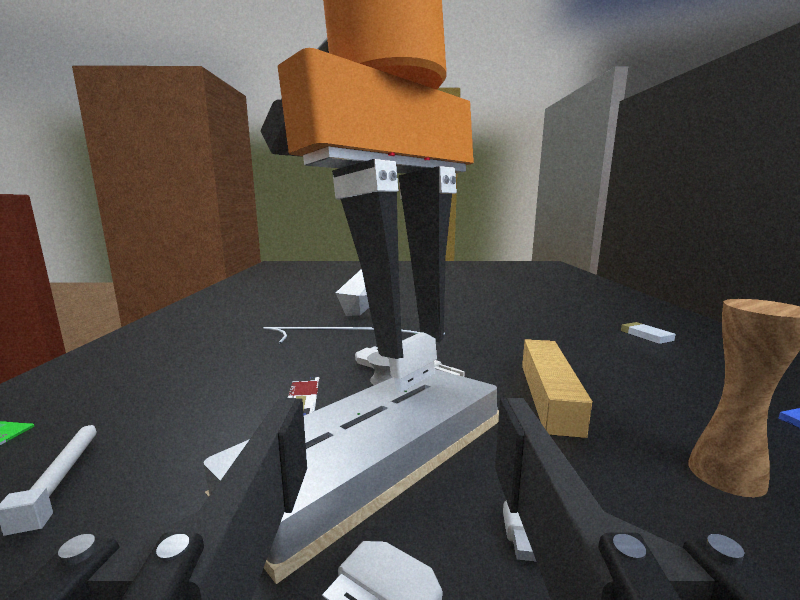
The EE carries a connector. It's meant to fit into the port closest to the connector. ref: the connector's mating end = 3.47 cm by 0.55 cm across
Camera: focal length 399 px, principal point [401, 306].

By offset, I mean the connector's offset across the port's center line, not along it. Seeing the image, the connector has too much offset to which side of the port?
The right
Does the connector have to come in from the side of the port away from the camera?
Yes
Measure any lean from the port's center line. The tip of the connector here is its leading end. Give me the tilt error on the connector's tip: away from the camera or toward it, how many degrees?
Away from the camera, 6°
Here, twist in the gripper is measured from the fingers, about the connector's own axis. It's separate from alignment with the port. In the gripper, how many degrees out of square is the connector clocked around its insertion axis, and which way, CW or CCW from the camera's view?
5° CW
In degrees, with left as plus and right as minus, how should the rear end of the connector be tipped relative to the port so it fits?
-3°
